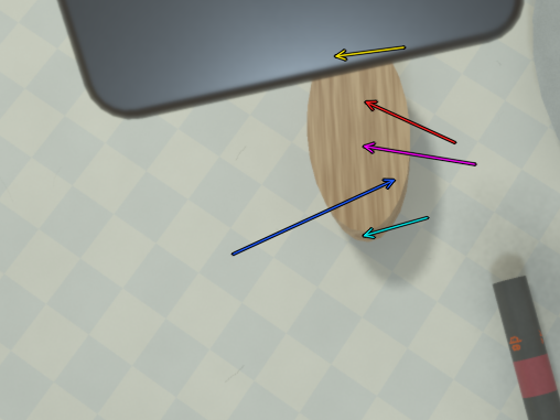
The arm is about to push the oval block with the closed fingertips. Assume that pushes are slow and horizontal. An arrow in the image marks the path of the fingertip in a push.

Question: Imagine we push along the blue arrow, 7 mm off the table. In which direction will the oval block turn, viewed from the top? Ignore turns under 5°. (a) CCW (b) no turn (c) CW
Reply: a
